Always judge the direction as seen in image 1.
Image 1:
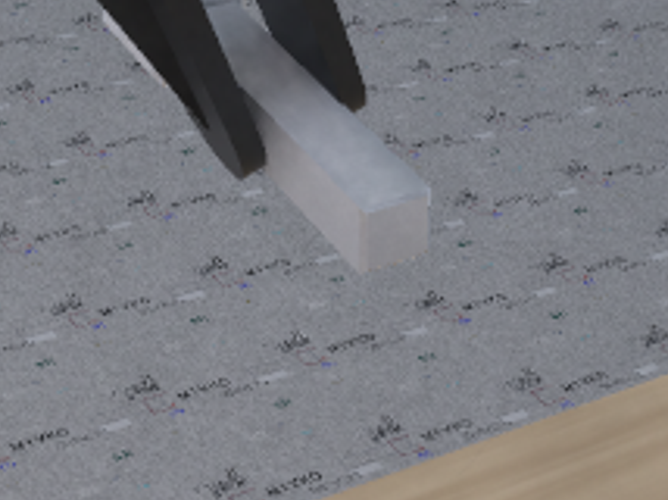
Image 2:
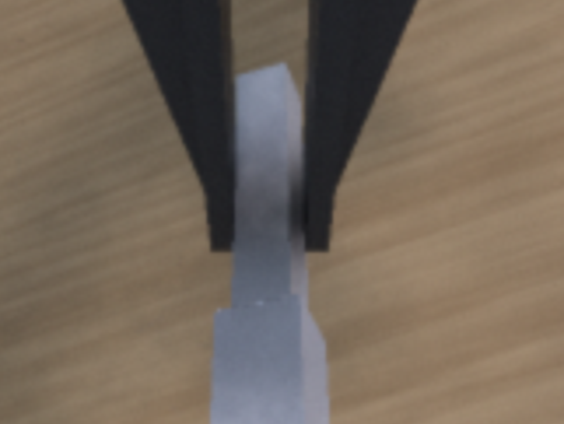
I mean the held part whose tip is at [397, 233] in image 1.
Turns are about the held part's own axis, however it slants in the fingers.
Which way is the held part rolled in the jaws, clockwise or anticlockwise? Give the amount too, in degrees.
19° clockwise

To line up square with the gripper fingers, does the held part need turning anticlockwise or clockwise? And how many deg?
19° anticlockwise
